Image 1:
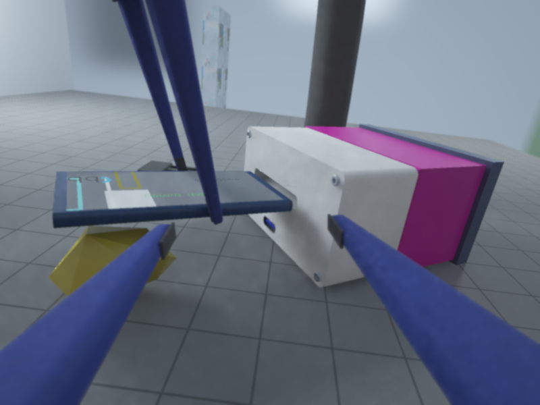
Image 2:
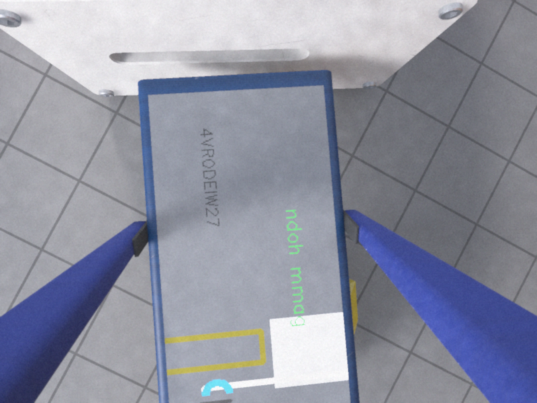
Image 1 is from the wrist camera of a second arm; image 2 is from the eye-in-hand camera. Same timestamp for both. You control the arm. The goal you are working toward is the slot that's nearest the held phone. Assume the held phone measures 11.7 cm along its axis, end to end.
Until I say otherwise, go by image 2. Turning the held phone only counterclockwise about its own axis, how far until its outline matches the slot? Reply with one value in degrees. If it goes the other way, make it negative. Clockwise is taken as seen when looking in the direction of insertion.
0
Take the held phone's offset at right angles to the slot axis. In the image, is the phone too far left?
No
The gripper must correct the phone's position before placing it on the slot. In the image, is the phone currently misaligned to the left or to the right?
To the right
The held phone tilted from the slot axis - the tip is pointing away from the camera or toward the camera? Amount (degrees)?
Away, 3°
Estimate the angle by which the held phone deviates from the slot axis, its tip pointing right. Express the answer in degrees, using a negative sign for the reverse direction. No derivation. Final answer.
-1
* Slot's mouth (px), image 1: (273, 186)
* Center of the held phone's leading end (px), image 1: (268, 189)
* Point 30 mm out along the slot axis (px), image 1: (231, 189)
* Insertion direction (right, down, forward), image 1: [0.88, -0.08, 0.46]
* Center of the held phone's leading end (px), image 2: (236, 78)
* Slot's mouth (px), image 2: (211, 56)
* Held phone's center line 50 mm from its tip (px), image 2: (248, 236)
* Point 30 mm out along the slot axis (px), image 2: (216, 150)
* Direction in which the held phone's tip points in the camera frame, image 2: [-0.08, -1.00, 0.03]
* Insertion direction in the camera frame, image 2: [-0.05, -1.00, -0.01]
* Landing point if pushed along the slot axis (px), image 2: (235, 54)
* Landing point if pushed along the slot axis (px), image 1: (278, 188)
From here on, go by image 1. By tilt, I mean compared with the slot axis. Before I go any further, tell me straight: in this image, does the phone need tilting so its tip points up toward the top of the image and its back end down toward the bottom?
Yes
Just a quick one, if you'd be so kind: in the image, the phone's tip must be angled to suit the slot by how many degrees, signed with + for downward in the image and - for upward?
-2°
